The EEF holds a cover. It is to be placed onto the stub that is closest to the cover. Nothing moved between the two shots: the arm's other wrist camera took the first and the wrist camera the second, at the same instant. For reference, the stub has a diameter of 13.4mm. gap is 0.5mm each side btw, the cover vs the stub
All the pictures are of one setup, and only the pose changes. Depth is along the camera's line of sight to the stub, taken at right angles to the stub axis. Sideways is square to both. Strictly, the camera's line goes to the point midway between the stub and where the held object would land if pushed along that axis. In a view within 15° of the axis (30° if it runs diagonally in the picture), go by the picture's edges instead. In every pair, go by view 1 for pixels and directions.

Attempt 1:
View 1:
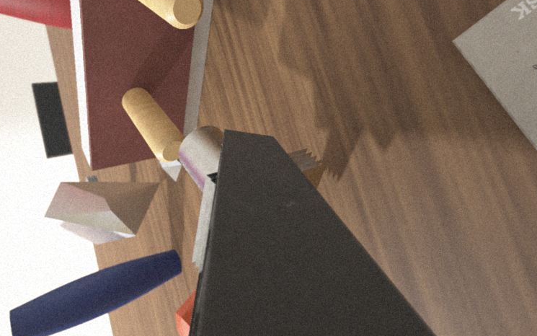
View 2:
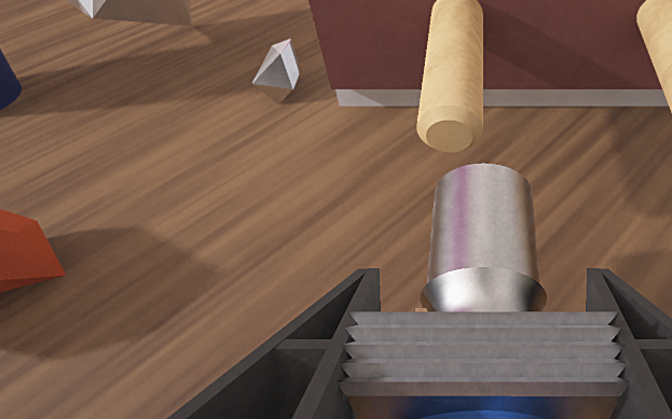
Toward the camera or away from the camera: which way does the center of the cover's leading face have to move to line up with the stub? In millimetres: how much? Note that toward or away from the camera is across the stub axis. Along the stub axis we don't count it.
1.9 mm away

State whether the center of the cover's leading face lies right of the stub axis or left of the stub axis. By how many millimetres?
9.1 mm right

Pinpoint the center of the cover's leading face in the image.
(201, 147)

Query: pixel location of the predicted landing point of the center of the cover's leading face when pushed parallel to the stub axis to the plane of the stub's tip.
(190, 134)

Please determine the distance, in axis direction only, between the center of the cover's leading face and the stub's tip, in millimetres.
9.3

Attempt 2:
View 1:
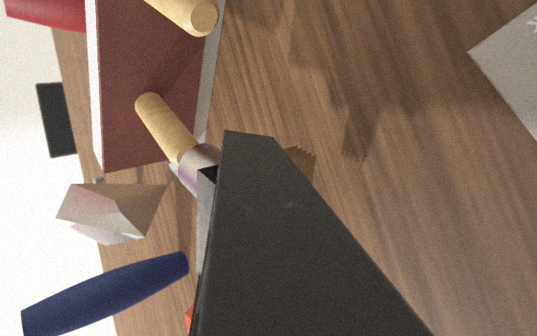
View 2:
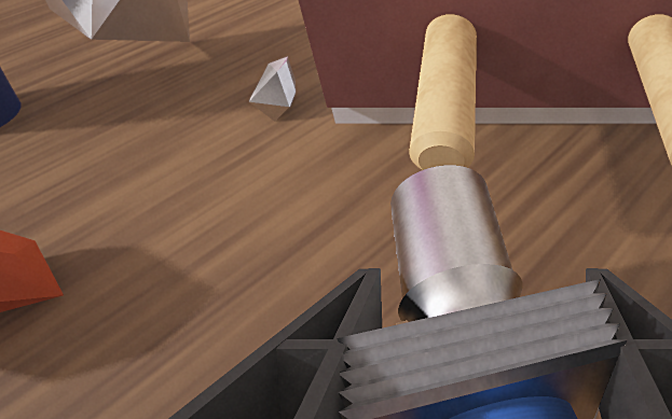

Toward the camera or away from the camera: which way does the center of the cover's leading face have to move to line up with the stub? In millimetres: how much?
1.0 mm toward

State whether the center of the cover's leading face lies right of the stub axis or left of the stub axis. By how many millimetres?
1.5 mm right

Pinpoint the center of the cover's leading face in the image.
(200, 166)

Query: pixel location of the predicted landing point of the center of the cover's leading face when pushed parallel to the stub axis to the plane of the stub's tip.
(191, 154)

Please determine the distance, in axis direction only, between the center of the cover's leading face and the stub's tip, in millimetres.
7.7
